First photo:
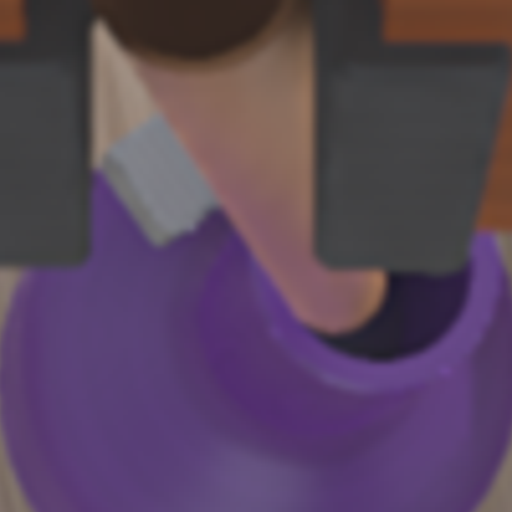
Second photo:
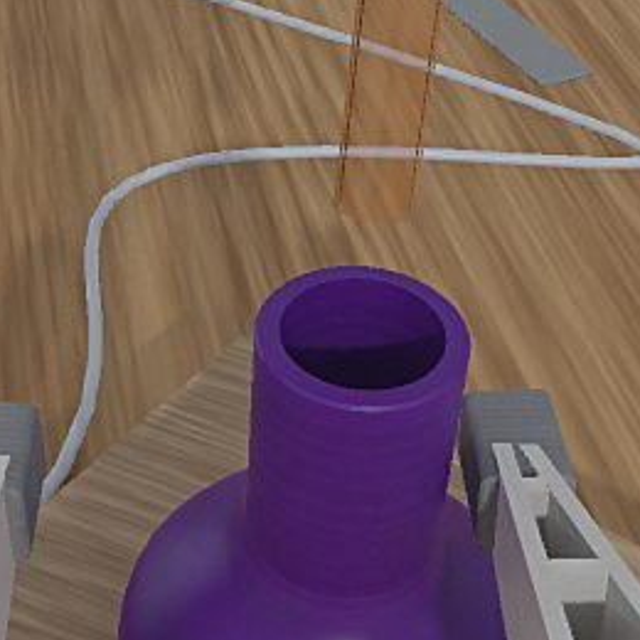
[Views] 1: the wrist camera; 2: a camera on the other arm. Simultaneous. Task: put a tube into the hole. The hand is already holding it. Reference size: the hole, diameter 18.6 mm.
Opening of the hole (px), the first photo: [377, 265]
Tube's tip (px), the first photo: [333, 282]
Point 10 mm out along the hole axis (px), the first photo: [401, 245]
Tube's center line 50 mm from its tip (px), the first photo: [311, 230]
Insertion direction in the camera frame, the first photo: [-0.17, 0.10, 0.98]
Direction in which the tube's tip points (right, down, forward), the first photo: [0.07, 0.00, 1.00]
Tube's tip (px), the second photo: [373, 207]
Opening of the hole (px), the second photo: [362, 331]
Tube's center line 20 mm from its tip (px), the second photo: [396, 30]
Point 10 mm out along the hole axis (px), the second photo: [369, 261]
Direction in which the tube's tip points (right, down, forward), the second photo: [-0.08, 0.92, 0.39]
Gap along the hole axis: 11.5 mm
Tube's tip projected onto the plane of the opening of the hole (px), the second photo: [365, 287]
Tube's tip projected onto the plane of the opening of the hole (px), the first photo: [308, 304]
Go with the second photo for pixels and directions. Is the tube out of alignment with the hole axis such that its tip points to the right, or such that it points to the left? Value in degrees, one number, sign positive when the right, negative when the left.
-1
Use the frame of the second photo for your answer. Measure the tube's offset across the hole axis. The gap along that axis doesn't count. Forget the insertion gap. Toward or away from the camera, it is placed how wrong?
Too far away from the camera
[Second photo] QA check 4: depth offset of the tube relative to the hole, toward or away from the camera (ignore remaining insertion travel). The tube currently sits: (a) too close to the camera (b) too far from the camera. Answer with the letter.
b
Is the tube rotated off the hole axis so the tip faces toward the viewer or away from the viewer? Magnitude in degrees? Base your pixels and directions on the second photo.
Toward, 15°
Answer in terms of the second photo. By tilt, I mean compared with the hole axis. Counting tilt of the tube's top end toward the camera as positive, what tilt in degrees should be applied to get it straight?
15°
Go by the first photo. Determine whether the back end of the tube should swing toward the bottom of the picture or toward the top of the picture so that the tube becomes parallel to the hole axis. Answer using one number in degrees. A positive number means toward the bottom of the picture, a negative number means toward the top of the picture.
-6
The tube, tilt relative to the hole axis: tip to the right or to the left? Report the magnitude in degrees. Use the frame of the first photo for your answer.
Right, 14°
